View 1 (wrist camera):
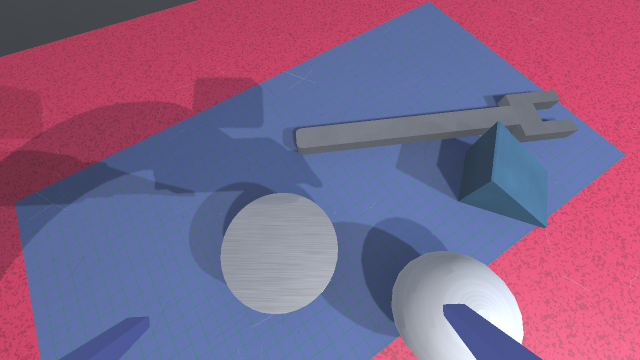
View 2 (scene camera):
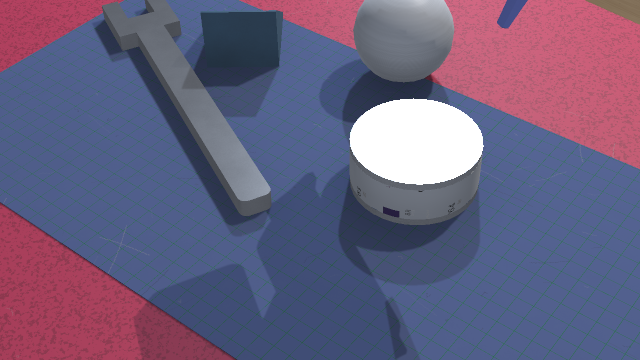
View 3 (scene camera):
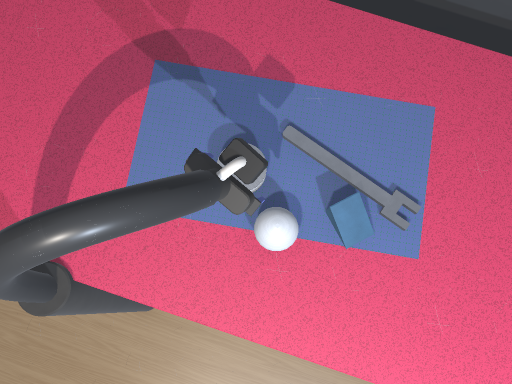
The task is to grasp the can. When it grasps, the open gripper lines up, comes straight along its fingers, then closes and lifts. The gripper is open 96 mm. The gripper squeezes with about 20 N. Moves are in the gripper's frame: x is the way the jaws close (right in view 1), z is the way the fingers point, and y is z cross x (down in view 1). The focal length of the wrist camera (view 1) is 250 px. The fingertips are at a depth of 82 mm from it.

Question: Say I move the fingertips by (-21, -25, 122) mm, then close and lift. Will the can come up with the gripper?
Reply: No.
